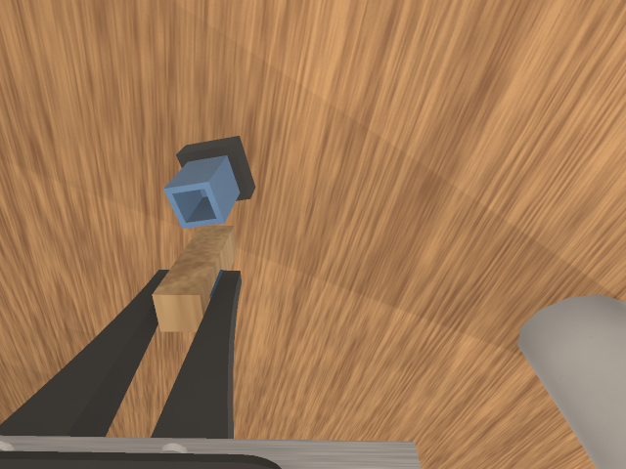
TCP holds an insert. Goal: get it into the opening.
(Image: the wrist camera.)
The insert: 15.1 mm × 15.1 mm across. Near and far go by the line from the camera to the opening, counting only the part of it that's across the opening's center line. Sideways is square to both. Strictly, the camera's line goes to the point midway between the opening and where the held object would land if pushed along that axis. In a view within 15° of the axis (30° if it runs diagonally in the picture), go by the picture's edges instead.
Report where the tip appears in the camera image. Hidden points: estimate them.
(219, 240)
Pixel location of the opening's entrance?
(194, 206)
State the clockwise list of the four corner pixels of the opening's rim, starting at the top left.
(172, 193), (204, 188), (216, 218), (185, 222)
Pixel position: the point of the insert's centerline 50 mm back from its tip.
(183, 306)
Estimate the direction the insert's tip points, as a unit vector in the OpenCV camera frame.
[-0.01, -0.43, 0.90]
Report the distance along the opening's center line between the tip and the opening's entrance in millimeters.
3.2 mm
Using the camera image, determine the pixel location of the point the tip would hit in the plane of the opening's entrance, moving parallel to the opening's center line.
(220, 236)
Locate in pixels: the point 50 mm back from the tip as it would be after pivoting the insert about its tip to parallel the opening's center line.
(178, 322)
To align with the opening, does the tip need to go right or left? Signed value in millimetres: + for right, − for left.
-16.8
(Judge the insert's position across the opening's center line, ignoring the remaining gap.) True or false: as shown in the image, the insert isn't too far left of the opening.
True
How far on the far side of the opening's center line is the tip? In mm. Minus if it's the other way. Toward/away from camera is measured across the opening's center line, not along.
8.2
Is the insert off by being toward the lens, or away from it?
Away from the lens, 8.2 mm.
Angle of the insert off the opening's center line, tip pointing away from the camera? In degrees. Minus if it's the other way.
9.3
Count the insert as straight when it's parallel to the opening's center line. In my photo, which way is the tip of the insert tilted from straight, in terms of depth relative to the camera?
Away from the camera
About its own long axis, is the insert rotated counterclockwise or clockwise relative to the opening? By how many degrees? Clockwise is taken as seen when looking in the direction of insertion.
Clockwise, 11.3 deg
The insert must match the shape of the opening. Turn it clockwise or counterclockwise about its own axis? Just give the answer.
Counterclockwise
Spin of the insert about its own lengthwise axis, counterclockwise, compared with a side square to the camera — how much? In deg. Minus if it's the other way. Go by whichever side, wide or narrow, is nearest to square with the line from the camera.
30.2
